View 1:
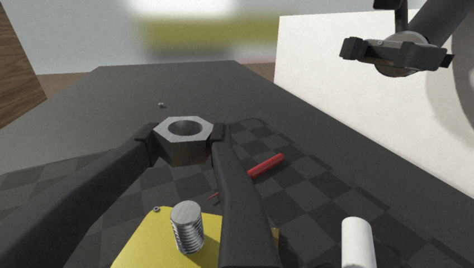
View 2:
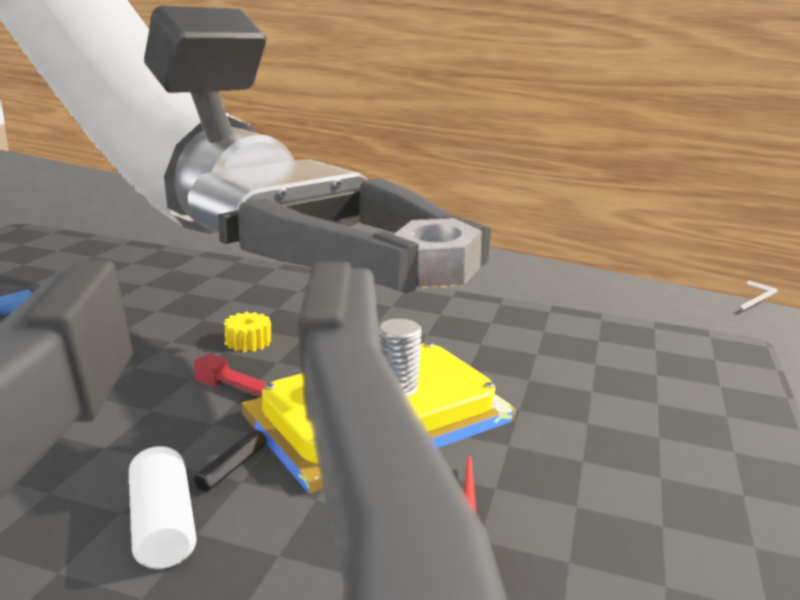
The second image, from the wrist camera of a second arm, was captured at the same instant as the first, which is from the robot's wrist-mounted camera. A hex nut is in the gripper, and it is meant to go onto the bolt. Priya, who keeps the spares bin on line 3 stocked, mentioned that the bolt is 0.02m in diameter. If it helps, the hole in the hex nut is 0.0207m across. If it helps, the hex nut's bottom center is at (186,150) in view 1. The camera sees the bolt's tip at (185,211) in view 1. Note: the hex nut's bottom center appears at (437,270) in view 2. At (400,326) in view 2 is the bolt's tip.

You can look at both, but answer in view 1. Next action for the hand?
Swing the hex nut's rear end 6 degrees to the left, pivoting on its bottom. Shift the hex nut 7 mm to the left and 19 mm toward the viewer. Then guide it straight on.
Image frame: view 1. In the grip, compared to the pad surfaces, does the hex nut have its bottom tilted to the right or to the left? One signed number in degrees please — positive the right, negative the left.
-6
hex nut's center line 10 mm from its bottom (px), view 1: (185,137)
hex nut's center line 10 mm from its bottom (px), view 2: (437,248)
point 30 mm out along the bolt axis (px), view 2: (403,265)
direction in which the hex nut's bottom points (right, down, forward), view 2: [0.03, 0.89, 0.45]
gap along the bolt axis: 34 mm
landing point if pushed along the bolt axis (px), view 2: (432,341)
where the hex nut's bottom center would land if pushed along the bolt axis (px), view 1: (191,188)
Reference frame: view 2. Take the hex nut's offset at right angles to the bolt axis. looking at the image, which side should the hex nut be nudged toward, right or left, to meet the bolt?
left
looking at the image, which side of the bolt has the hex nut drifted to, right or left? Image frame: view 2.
right
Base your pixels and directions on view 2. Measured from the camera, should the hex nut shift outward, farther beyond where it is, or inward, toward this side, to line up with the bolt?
Outward
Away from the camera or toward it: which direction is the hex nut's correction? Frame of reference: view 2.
Away from the camera.
